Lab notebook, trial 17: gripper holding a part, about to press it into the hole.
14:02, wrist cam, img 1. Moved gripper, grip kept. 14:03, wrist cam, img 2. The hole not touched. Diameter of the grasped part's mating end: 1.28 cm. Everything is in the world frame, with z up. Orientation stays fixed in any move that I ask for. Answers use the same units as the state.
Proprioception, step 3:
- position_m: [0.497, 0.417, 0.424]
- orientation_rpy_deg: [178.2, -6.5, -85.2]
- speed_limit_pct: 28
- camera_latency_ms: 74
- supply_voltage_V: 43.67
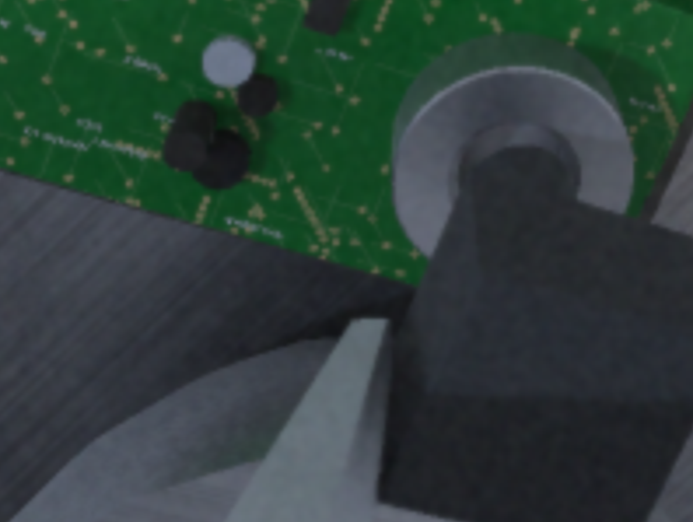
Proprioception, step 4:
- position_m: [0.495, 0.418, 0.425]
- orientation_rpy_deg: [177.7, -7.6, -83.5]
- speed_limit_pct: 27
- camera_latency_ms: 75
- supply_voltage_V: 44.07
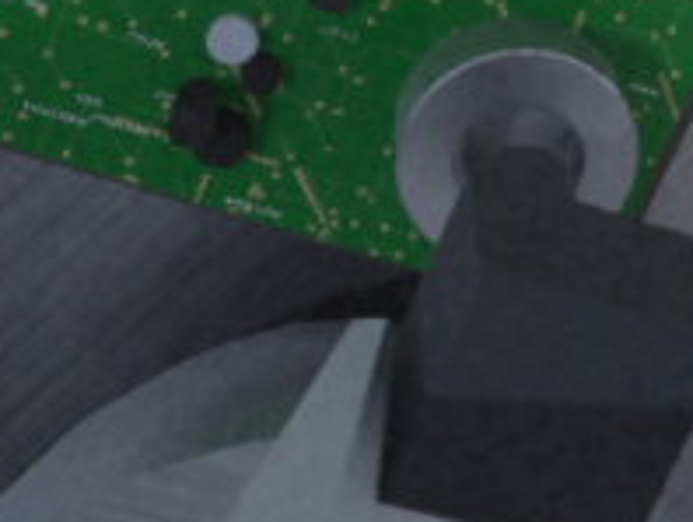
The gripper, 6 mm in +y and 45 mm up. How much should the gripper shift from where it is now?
[0.000, 0.006, 0.045]
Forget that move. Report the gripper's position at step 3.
[0.497, 0.417, 0.424]
